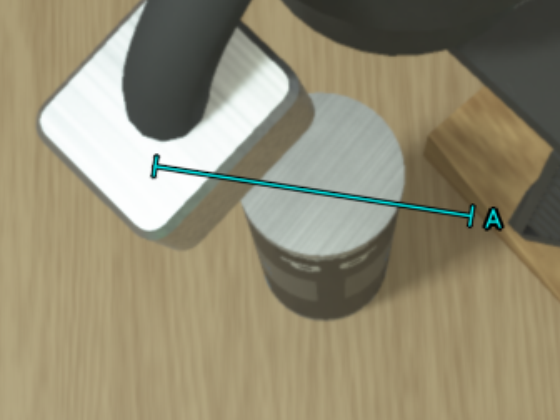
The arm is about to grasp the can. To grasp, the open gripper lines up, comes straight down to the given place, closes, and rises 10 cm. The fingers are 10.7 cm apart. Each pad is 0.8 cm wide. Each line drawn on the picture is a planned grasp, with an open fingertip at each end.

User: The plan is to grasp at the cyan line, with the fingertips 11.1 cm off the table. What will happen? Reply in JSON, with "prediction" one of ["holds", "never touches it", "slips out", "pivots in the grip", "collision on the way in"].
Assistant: {"prediction": "holds"}
